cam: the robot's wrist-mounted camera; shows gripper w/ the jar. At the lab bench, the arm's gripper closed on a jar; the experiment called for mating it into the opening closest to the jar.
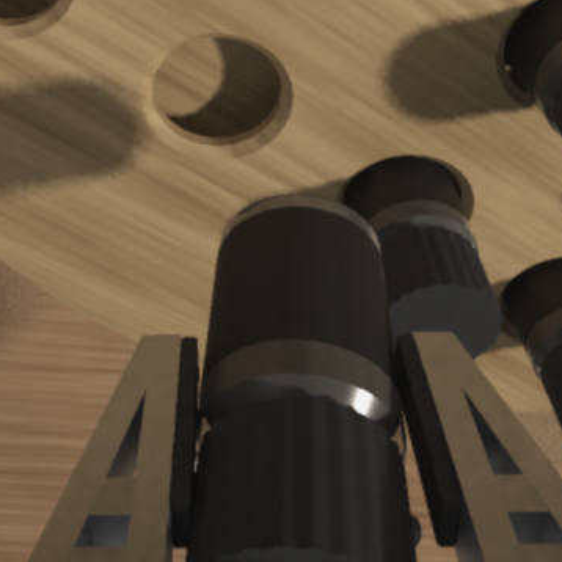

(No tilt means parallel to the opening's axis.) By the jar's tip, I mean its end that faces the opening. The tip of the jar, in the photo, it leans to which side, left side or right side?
right

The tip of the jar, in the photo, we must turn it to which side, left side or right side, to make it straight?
left

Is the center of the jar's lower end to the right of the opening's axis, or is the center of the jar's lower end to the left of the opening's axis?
right

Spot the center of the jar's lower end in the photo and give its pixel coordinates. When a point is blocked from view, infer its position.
(298, 244)

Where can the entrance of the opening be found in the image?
(216, 99)

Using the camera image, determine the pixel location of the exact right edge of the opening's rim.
(282, 96)

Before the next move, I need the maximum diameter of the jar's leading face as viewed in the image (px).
128 px

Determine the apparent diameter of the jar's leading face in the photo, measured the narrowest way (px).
94 px

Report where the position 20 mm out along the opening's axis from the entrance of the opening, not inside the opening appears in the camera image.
(215, 175)

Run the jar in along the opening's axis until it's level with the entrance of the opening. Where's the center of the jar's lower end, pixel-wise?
(280, 95)

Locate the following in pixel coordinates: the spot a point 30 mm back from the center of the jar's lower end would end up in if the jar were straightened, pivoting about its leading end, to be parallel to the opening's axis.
(327, 484)

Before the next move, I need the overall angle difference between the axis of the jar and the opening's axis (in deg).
5°
